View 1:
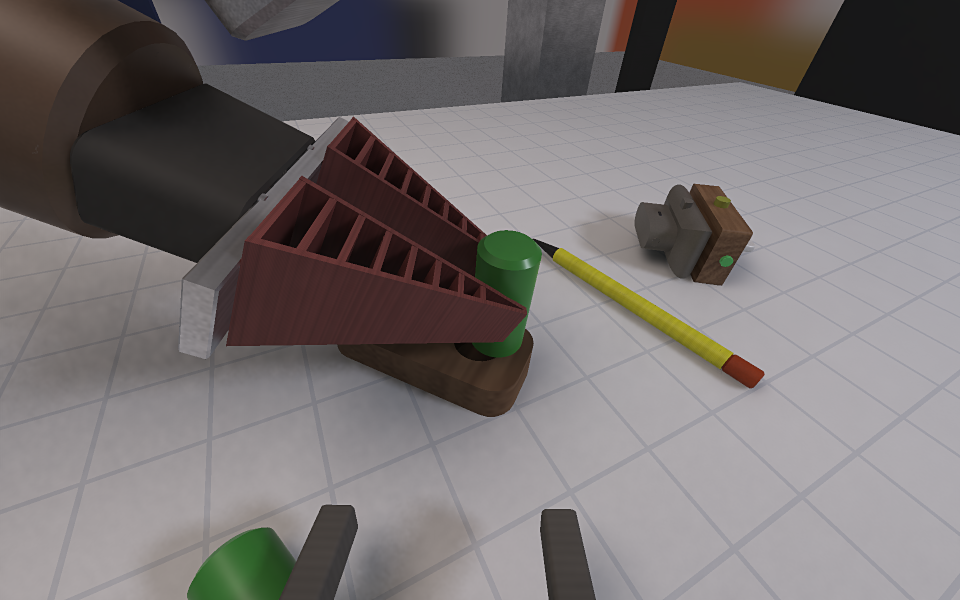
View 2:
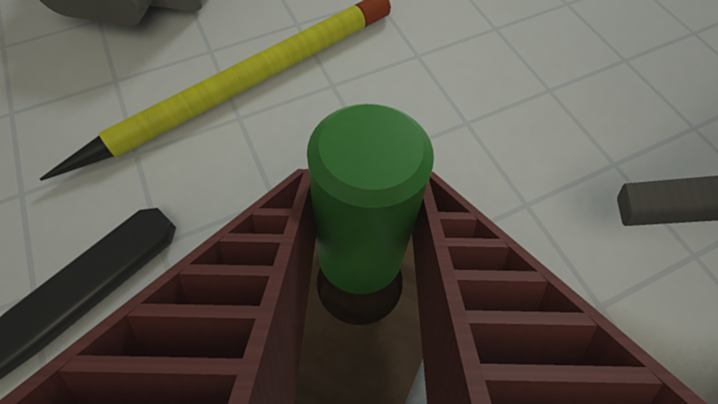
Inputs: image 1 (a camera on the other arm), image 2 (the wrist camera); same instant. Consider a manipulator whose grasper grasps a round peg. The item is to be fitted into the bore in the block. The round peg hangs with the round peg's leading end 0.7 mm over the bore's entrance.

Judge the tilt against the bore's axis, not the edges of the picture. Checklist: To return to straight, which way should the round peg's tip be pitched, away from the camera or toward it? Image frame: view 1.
The tip should be pitched 2.0° toward the camera.
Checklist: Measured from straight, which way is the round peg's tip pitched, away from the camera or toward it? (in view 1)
The tip is pitched 2.0° away from the camera.
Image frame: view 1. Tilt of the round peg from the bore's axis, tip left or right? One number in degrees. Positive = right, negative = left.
-1.8
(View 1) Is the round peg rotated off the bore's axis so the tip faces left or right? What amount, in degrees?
1.8° left
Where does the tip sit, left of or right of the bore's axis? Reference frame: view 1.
Right
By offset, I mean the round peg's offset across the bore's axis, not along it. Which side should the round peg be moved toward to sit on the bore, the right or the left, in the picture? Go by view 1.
left
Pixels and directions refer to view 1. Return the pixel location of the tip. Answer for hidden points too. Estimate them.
(495, 339)
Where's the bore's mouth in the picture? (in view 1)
(480, 340)
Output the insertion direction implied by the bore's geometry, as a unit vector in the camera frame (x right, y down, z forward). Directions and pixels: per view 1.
[-0.04, 0.75, 0.66]
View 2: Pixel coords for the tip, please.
(360, 255)
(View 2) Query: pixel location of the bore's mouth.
(359, 281)
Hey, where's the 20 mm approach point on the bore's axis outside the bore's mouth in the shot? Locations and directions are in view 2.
(359, 251)
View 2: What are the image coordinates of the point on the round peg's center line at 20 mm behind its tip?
(363, 219)
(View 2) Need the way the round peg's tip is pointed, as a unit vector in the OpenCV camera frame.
[-0.05, 0.50, 0.86]
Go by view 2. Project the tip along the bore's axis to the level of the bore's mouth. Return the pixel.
(360, 257)
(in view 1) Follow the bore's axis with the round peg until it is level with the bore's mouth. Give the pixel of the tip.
(495, 341)
